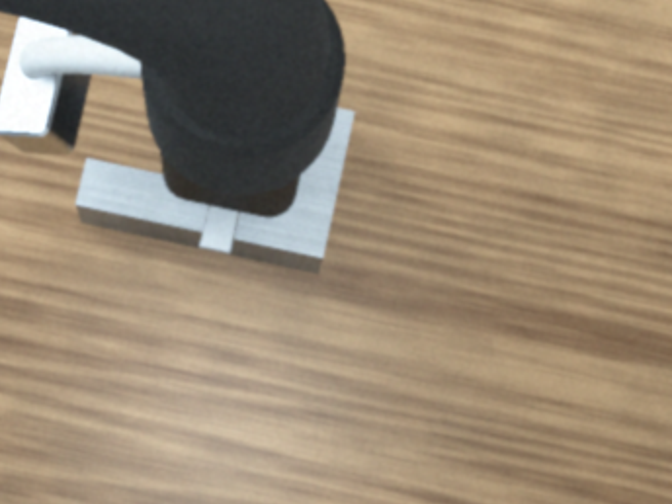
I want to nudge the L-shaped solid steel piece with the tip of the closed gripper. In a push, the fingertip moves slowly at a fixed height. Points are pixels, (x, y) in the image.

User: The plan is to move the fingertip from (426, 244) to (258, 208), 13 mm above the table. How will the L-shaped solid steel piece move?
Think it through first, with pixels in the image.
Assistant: In the image, it goes mostly left.
The center of mass is at (238, 202).
The push's line passes through the center of mass.
Pushing left, through the center of mass, slides it with almost no turn.
Answer: It slides along with almost no turn.
